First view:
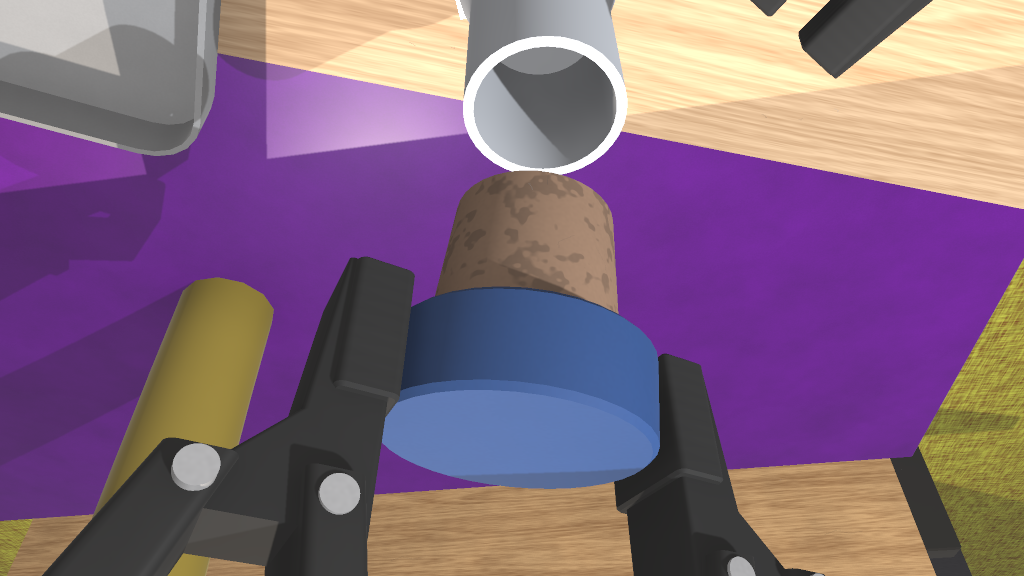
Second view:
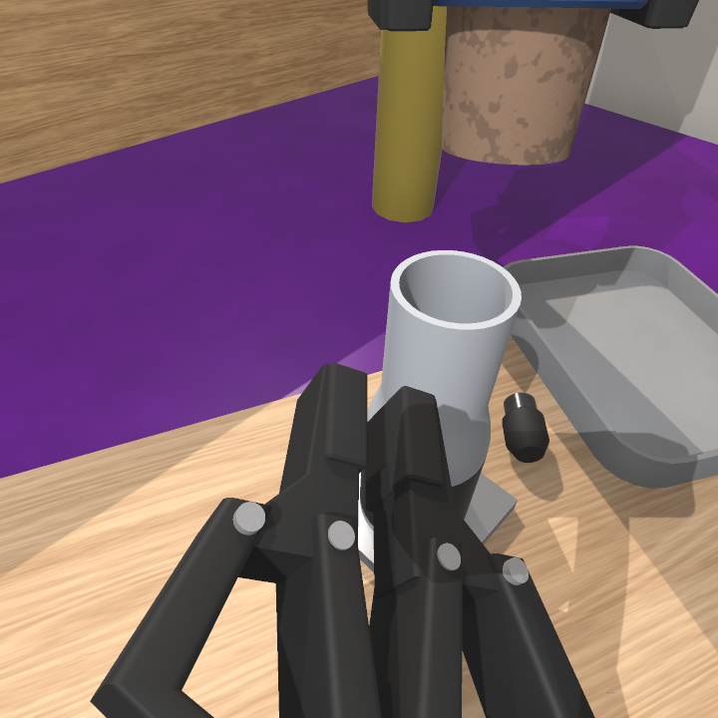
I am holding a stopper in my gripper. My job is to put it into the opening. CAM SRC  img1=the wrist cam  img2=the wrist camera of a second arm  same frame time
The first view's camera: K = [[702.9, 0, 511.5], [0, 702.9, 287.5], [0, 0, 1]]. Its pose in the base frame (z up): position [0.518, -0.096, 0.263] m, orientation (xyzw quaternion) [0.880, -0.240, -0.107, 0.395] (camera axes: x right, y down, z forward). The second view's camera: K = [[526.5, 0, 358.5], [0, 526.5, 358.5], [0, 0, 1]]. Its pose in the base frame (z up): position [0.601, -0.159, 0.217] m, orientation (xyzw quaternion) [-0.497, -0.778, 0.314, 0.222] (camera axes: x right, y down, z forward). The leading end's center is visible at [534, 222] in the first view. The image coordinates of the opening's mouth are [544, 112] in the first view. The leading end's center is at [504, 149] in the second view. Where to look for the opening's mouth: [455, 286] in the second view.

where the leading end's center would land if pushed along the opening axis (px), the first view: [530, 99]
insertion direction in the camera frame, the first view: [0.00, -0.75, 0.66]
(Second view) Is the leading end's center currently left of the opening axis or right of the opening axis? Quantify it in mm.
right, 4.8 mm
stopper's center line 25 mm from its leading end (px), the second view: [524, 22]
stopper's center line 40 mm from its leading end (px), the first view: [514, 426]
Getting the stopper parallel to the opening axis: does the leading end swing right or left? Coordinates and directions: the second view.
left
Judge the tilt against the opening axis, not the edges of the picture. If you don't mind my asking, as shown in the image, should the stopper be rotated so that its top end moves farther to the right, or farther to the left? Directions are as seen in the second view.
Its top end should move 4° farther to the right.
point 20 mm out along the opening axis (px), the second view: [467, 224]
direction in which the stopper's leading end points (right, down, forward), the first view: [0.09, -0.84, 0.53]
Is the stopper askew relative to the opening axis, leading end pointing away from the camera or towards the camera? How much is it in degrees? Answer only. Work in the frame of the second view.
towards, 10°
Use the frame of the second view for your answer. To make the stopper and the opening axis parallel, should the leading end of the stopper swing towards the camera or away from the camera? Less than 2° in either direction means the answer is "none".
away
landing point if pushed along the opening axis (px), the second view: [472, 288]
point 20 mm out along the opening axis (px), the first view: [548, 167]
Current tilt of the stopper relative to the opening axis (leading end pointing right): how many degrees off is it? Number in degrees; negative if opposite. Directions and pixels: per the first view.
+6
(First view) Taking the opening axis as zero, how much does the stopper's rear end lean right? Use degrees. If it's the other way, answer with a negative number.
-6
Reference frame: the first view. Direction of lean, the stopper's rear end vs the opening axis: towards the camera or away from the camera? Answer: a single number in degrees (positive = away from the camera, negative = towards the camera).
+9
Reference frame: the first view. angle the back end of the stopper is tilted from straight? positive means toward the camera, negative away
-9°
